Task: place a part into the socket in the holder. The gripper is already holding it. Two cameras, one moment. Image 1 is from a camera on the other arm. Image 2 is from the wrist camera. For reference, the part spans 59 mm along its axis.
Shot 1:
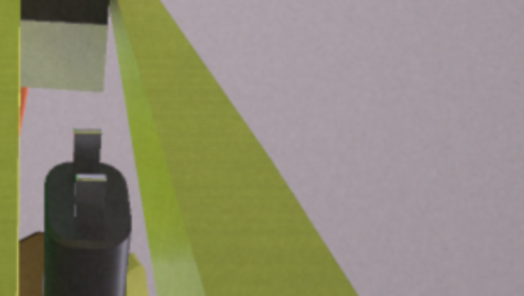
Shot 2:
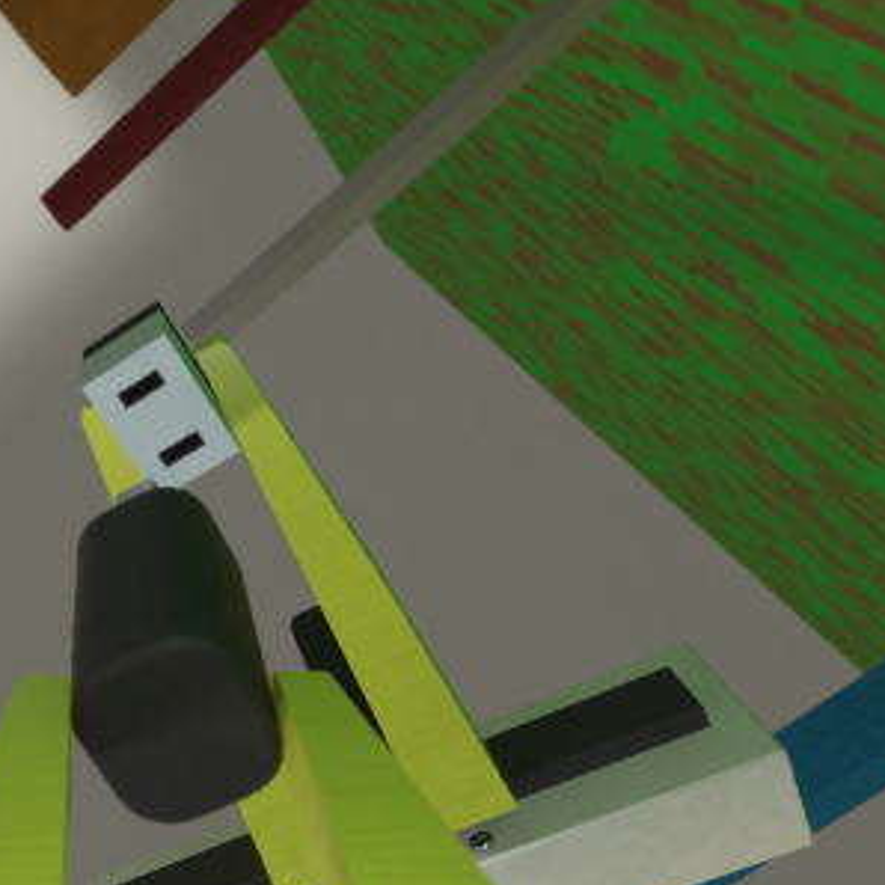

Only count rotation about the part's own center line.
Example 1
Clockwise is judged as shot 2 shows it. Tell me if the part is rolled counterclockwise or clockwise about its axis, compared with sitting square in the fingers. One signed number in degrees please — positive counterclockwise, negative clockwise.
29
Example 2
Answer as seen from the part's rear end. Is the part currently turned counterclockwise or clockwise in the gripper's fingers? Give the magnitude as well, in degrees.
29° counterclockwise
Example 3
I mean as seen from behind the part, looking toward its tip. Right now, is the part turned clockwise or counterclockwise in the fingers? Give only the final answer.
Counterclockwise
